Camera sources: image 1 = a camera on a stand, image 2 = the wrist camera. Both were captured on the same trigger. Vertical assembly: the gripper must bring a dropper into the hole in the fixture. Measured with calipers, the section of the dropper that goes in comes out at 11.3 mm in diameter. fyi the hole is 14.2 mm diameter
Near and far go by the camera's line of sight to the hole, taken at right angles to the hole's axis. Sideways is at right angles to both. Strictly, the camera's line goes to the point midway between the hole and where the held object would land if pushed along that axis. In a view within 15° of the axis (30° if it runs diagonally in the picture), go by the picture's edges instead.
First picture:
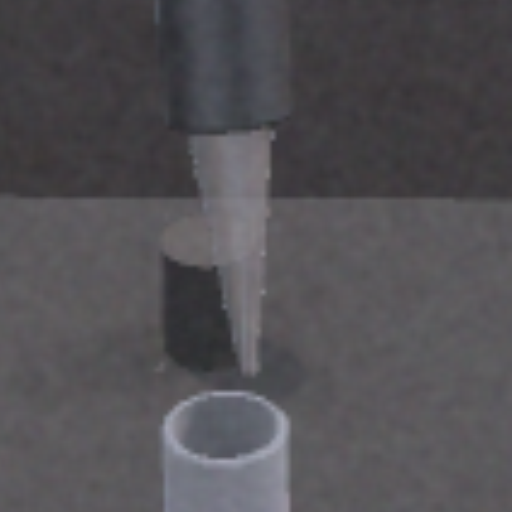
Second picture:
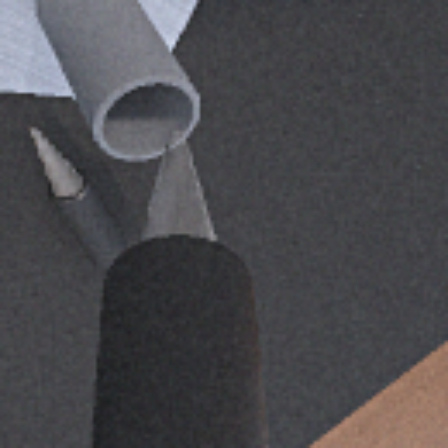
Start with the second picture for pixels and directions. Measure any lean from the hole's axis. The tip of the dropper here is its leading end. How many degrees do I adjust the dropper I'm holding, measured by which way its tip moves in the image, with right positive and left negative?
-14°
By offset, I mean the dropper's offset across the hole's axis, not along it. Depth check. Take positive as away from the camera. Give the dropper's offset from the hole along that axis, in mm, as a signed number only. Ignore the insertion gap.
-2.1
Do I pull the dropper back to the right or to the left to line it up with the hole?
left
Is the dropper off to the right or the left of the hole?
It's off to the right.
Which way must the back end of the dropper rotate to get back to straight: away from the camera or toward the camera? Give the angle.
Away from the camera, 16°
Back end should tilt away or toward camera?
away
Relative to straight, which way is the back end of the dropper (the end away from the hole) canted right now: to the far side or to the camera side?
Camera side
